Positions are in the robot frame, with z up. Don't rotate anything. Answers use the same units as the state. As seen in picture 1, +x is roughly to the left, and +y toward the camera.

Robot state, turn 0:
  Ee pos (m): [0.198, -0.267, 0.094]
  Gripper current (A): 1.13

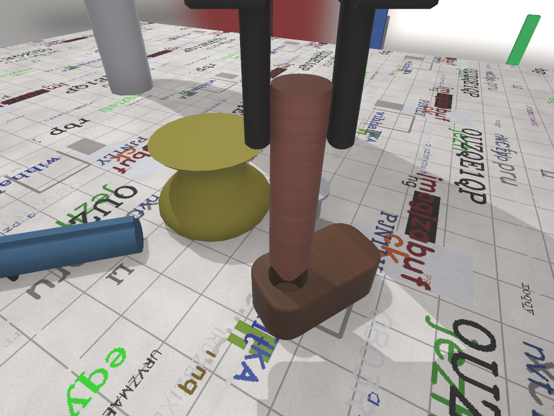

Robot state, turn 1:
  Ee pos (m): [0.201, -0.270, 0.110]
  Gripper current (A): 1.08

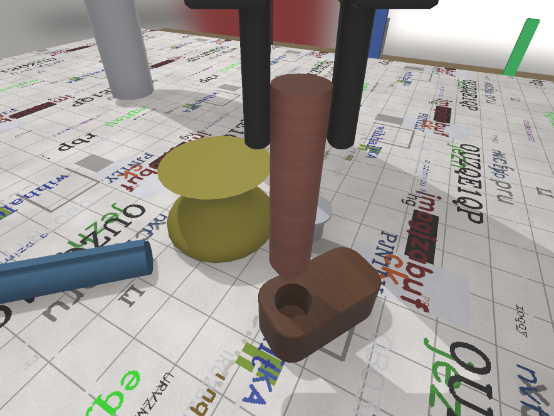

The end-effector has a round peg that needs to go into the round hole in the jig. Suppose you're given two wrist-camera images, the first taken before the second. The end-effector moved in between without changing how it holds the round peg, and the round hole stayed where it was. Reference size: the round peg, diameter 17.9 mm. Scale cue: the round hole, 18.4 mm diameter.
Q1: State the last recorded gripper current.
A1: 1.08 A
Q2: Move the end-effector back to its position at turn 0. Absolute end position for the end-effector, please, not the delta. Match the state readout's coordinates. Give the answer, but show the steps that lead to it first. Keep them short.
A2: Now at [0.201, -0.270, 0.110]
Move by [-0.003, 0.003, -0.016]
x: 0.201 - 0.003 = 0.198
y: -0.270 + 0.003 = -0.267
z: 0.110 - 0.016 = 0.094
Final answer: [0.198, -0.267, 0.094]
